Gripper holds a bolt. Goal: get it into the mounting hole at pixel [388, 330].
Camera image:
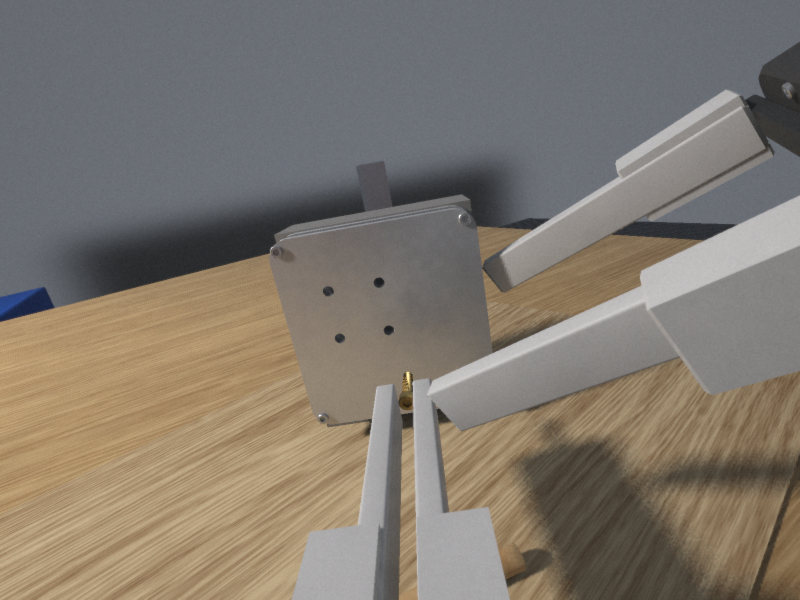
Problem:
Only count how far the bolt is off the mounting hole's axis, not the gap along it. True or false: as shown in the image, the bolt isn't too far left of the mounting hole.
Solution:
True
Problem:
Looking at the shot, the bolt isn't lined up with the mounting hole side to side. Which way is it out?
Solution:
Right
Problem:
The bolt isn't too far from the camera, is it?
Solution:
Yes, it is.
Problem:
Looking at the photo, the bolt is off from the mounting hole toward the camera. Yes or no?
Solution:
No
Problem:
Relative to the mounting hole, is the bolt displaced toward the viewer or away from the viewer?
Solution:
Away from the viewer
